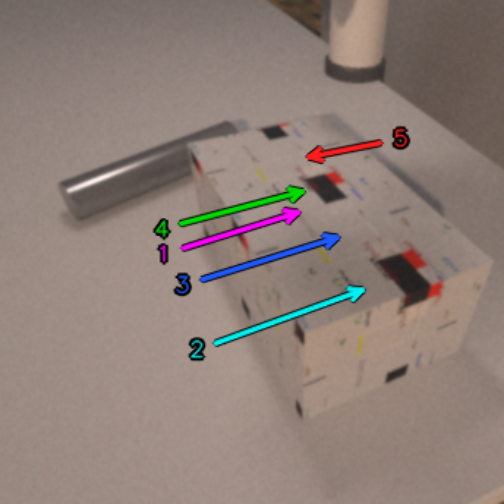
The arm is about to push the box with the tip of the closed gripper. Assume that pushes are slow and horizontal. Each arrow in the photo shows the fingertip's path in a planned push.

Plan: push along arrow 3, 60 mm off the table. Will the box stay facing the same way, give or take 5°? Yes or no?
No

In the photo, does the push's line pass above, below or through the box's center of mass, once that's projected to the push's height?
Below it

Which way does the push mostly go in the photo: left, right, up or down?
right

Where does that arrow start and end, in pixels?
From (202, 279) to (336, 237)
